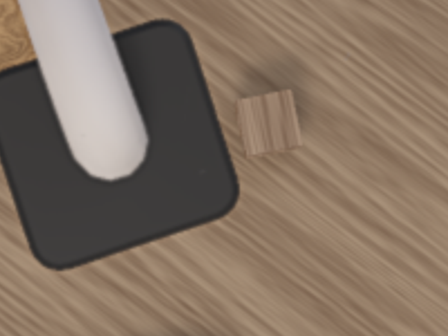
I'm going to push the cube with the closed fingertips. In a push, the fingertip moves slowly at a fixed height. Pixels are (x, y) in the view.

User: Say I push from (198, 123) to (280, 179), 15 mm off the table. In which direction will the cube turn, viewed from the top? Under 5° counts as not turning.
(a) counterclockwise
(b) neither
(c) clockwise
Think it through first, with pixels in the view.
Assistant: In the view, it goes mostly right.
The center of mass is at (267, 125).
The push's line passes below the center of mass.
Pushing right, below the center of mass, turns it counterclockwise.
Answer: a
